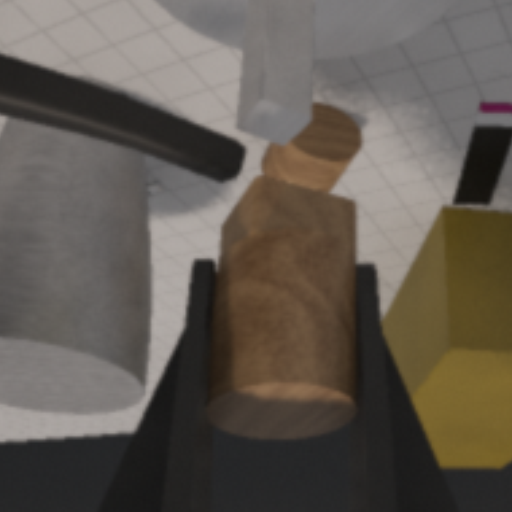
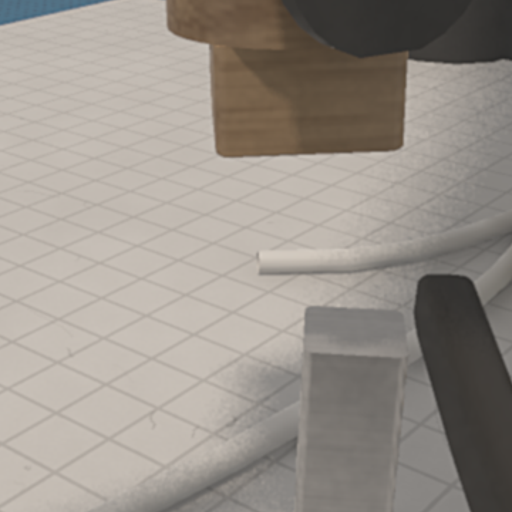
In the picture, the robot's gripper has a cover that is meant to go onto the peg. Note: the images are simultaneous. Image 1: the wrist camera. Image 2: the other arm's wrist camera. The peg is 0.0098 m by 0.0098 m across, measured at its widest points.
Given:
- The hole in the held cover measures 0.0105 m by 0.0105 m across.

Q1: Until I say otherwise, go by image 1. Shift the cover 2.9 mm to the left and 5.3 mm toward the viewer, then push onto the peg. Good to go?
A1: No. That move goes the wrong way. Swing the cover's back end 2° away from the viewer, pivoting on its leading end. Twist it 7° clockwise, as seen from its back end. Shift the cover 2.9 mm to the left and 5.3 mm away from the viewer. Then guide it straight on.
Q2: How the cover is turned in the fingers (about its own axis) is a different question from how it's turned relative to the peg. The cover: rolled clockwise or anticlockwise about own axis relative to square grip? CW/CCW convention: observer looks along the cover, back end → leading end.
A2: Clockwise
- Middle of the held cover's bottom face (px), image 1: [287, 213]
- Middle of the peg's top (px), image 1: [273, 123]
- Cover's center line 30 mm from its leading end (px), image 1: [280, 406]
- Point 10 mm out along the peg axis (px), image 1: [270, 173]
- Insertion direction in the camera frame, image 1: [0.03, -0.88, 0.47]
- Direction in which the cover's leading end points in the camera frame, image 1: [0.02, -0.86, 0.51]
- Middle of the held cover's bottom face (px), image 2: [301, 126]
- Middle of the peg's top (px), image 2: [354, 330]
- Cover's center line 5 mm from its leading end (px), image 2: [301, 71]
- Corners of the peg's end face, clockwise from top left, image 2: [305, 305], [403, 310], [409, 358], [303, 352]
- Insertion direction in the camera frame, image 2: [0.00, 0.91, 0.42]
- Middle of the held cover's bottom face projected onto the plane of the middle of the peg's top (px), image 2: [291, 326]
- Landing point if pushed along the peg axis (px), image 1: [292, 104]
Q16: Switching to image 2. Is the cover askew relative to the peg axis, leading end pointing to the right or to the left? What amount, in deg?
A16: Right, 2°
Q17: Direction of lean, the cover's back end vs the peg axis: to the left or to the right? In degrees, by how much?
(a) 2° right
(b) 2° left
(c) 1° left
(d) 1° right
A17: b
